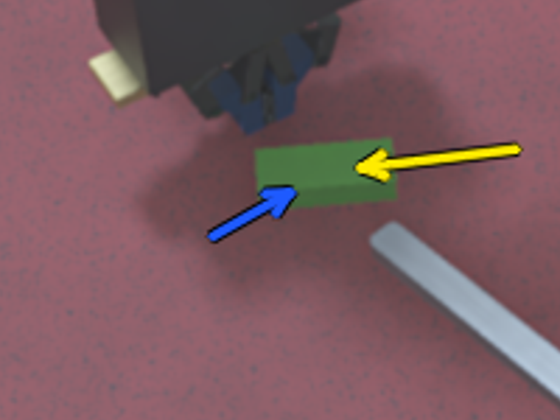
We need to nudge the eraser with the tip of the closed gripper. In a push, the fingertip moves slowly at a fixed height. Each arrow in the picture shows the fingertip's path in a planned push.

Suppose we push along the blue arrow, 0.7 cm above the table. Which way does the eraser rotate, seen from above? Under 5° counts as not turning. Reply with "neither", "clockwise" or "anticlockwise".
clockwise
